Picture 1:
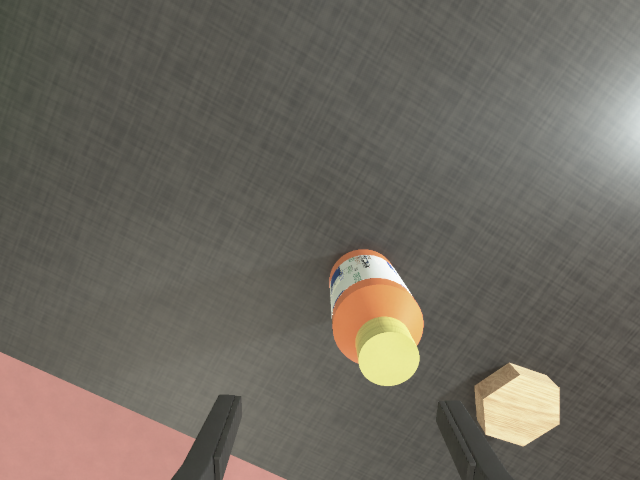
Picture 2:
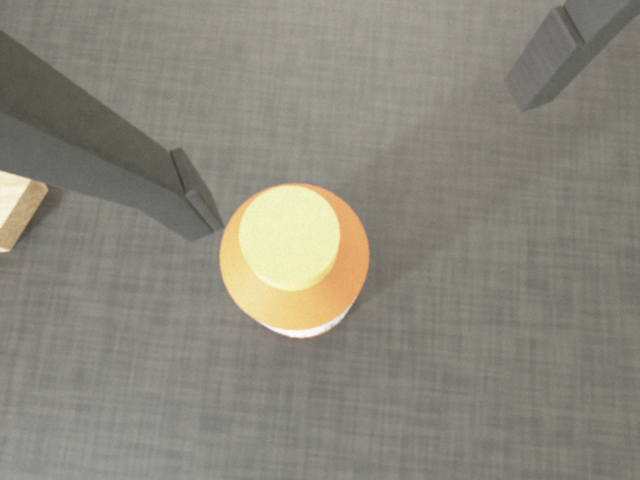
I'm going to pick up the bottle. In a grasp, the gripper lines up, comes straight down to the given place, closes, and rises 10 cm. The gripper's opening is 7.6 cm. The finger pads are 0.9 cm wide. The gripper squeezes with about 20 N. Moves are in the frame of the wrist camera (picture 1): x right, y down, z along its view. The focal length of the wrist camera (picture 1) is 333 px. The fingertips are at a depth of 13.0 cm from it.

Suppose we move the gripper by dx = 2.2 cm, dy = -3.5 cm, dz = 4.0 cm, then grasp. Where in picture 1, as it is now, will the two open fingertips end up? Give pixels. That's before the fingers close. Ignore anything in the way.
(304, 297) and (452, 301)

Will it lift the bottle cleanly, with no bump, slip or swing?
No.
